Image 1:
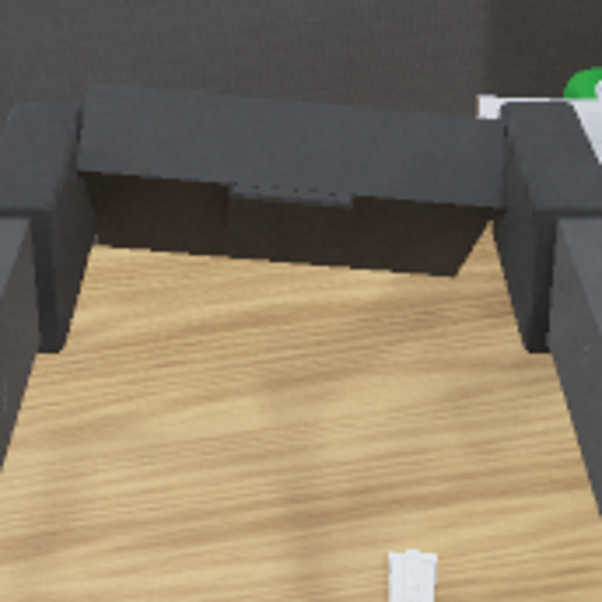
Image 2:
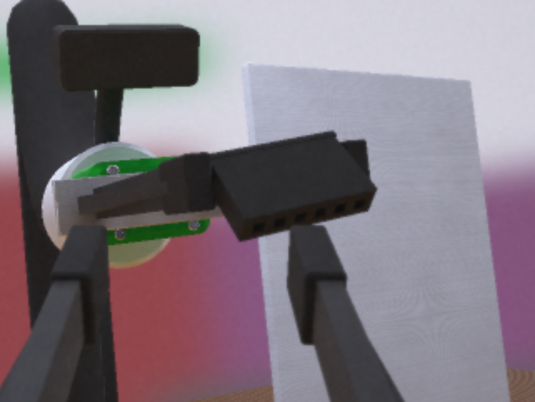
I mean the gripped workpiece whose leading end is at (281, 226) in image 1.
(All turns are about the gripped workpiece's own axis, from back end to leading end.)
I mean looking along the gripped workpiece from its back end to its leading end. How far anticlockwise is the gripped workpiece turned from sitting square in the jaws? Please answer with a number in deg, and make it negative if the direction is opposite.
-4

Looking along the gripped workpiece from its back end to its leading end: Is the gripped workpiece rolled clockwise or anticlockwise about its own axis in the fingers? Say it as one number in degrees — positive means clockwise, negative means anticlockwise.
4
